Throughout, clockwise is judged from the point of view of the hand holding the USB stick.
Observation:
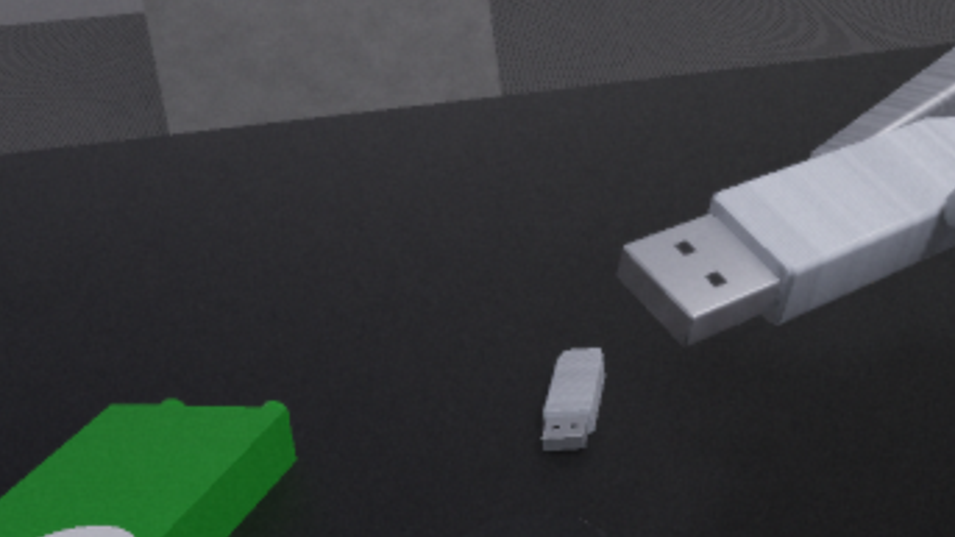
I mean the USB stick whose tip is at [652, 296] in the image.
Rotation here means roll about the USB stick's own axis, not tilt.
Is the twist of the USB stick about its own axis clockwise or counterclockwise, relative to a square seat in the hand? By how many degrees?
counterclockwise, 24°
